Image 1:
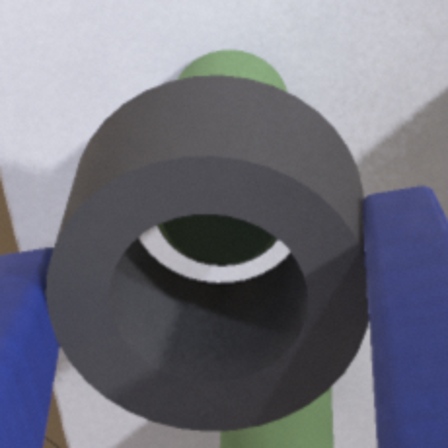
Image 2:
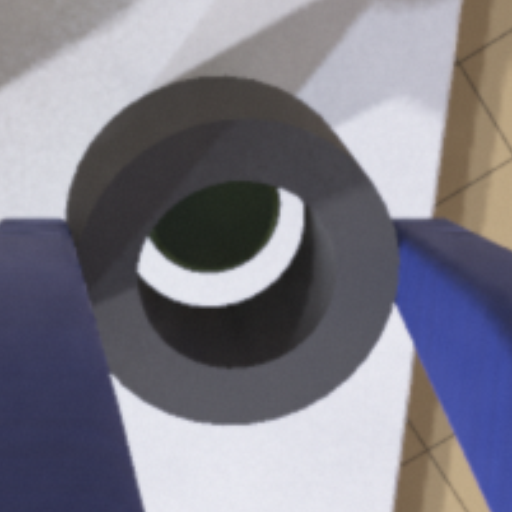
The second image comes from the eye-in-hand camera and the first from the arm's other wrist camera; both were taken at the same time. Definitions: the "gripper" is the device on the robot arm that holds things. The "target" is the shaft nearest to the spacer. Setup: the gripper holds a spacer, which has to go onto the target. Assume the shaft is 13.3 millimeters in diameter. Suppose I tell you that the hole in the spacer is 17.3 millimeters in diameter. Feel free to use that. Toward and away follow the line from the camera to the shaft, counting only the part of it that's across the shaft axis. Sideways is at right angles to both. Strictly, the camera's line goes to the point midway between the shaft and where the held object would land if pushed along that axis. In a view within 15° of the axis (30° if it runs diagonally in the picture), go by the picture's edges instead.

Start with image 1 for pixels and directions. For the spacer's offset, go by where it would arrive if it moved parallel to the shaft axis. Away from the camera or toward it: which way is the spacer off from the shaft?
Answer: toward
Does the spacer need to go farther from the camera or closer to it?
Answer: Farther from the camera, by 0.8 mm.
